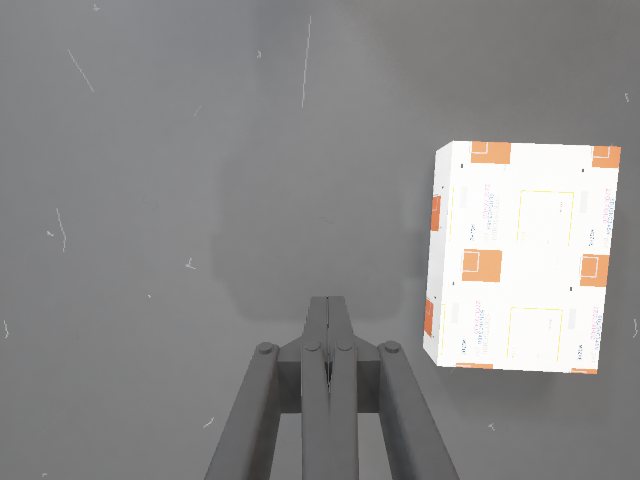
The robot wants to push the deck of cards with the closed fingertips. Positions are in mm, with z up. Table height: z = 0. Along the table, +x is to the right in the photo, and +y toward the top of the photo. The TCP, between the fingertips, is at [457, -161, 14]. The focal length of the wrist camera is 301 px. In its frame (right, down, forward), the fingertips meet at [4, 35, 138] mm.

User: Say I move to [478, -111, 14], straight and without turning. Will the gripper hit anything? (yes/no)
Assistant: no

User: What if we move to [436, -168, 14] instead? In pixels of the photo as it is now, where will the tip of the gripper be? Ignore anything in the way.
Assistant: [283, 329]
